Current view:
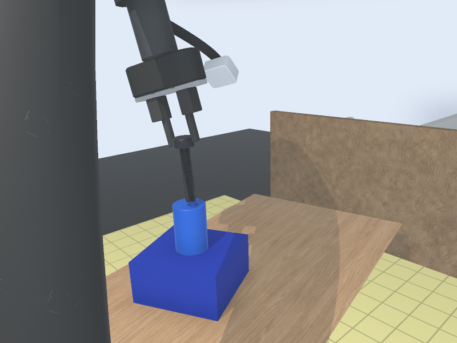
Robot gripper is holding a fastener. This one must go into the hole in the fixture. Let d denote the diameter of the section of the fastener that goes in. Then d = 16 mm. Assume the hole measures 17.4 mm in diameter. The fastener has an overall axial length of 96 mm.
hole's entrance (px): (192, 204)
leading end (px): (191, 200)
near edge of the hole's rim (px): (193, 206)
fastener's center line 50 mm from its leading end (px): (187, 168)
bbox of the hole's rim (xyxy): [187, 202, 198, 206]
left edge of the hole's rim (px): (187, 204)
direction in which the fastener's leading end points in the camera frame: [0.08, 0.94, 0.32]
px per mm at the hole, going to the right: 0.7
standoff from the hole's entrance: 10.4 mm
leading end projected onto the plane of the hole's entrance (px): (191, 207)
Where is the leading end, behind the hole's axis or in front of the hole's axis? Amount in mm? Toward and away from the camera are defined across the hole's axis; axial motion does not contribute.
Can't tell exactly from this view: somewhere between 23.0 mm in front and 6.0 mm in front. I'd look again from closer, or from another side.
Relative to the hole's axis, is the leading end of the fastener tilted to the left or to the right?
right
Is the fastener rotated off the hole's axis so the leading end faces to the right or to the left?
right
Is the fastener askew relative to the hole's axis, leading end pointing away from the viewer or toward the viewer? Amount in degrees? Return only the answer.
away, 1.1 degrees
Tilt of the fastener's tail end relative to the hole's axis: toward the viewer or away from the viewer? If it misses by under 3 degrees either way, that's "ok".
ok
